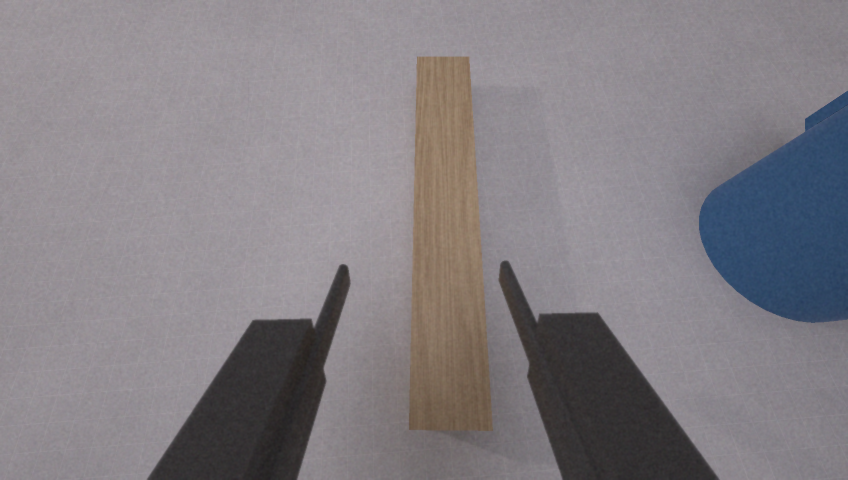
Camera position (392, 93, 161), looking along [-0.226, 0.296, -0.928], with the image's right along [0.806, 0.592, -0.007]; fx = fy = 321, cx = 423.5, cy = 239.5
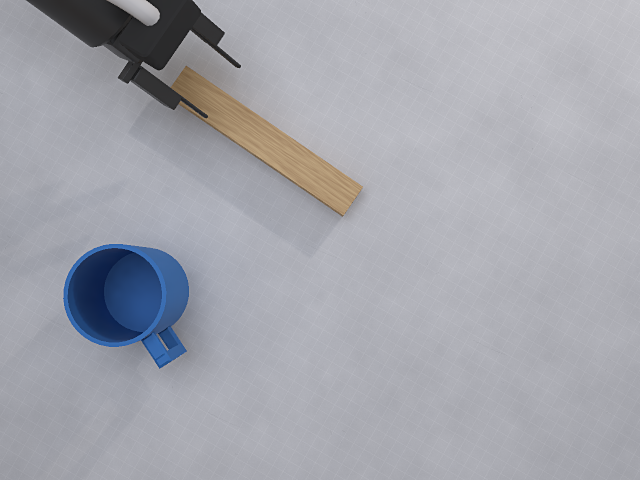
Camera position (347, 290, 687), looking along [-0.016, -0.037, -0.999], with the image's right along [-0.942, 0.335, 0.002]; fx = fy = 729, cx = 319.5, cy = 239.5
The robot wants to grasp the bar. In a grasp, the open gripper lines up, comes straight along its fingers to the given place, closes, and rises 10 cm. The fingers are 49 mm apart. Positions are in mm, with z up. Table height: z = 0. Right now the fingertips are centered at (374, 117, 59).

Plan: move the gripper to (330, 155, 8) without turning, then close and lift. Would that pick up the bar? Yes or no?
No
